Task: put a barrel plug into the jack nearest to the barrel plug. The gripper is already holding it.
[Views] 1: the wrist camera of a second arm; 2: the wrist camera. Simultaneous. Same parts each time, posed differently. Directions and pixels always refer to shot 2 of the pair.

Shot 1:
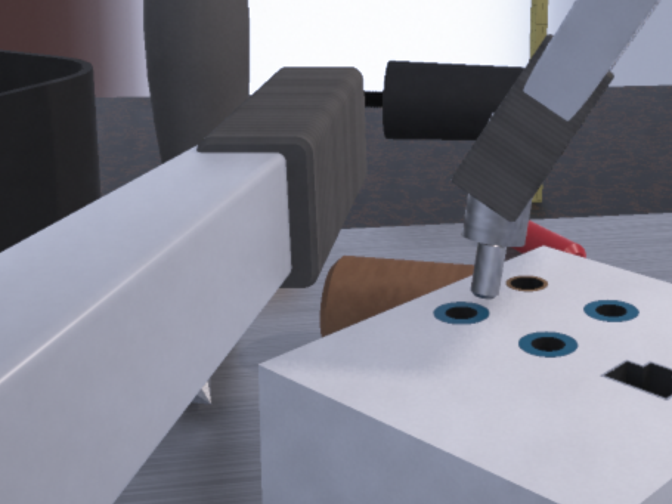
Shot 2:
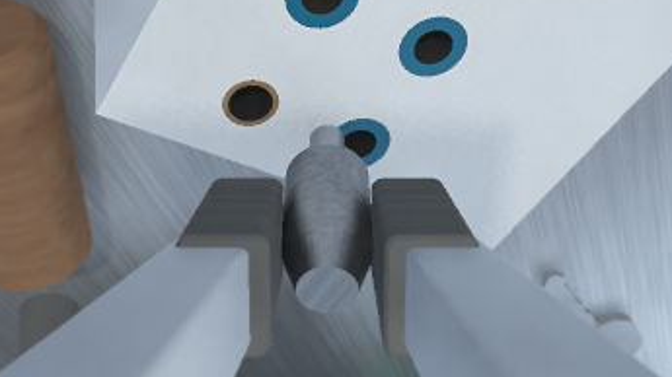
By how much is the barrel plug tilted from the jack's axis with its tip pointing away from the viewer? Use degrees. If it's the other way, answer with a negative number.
+9
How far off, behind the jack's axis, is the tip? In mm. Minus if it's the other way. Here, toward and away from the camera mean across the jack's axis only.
-4.6
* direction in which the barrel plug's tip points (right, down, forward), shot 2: [0.00, -0.62, 0.79]

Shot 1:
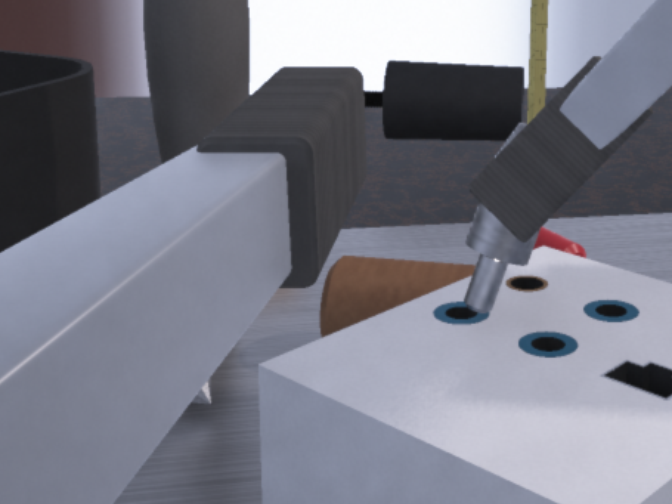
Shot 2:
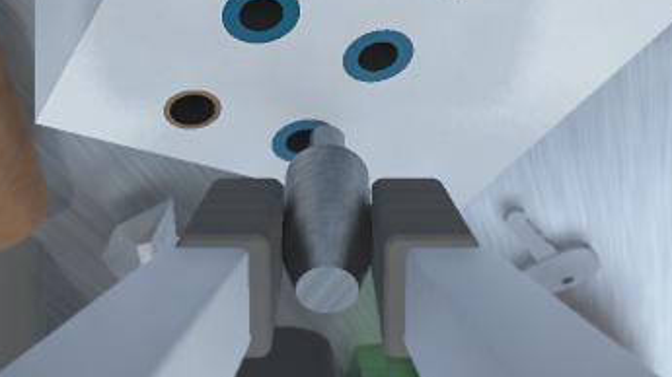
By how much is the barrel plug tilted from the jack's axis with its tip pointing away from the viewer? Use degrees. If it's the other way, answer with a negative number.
+18
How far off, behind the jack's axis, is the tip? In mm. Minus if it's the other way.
-2.7
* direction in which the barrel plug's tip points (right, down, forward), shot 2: [0.00, -0.62, 0.79]

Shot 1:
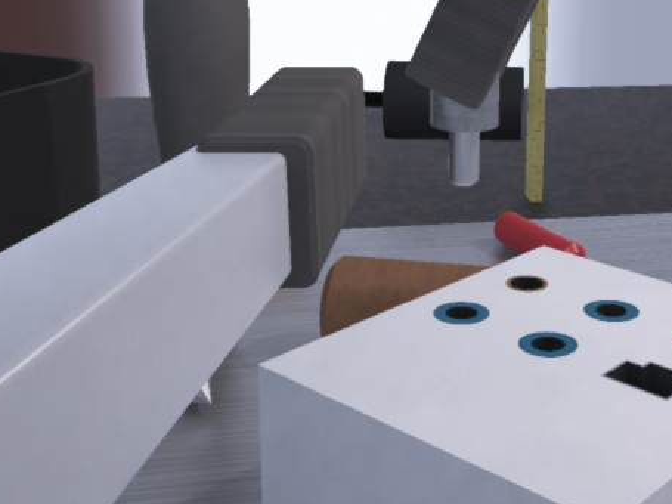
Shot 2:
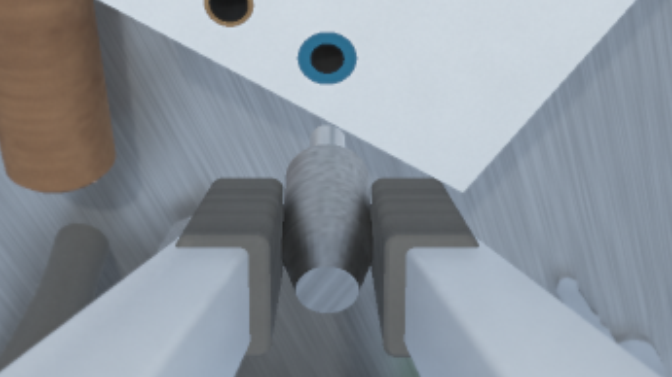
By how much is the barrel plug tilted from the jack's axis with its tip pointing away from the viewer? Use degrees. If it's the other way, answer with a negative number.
0
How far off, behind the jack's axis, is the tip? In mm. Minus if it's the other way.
0.0
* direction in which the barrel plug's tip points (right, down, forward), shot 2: [0.00, -0.62, 0.79]
